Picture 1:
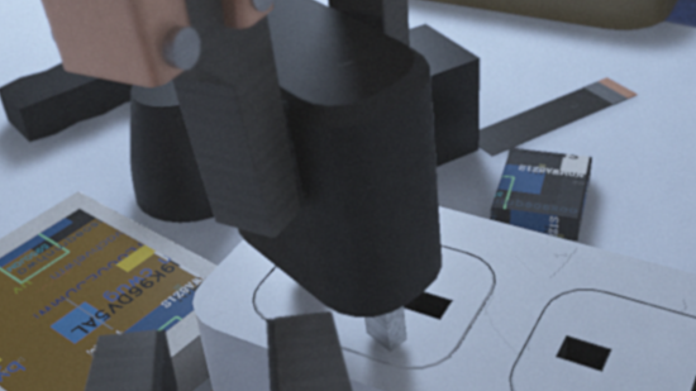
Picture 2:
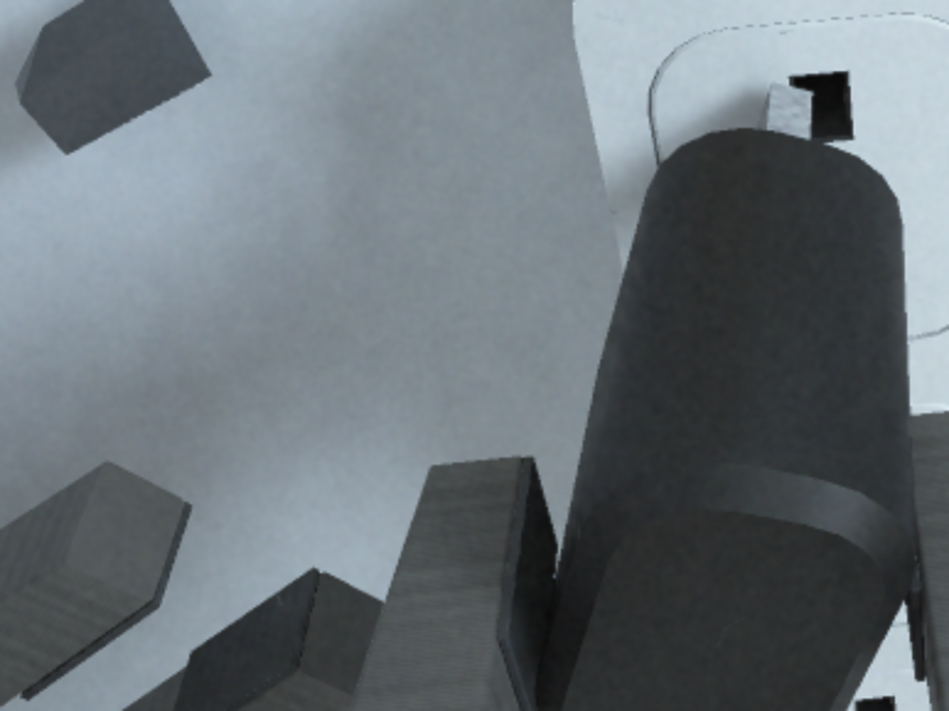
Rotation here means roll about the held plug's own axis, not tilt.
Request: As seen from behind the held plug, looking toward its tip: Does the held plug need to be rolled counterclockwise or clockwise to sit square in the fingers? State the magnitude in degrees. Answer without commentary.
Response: counterclockwise, 21°
